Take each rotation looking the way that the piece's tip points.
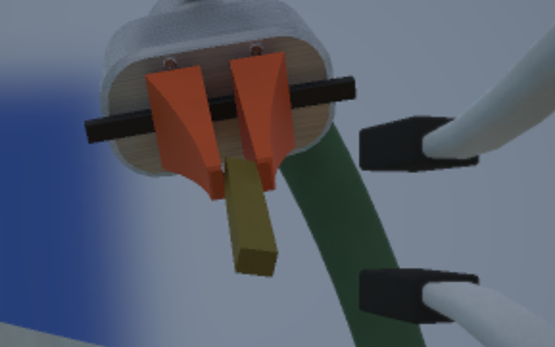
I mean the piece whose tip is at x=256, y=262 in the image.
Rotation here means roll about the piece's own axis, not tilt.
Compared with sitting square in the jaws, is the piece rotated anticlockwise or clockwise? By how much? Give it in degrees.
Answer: 18° anticlockwise
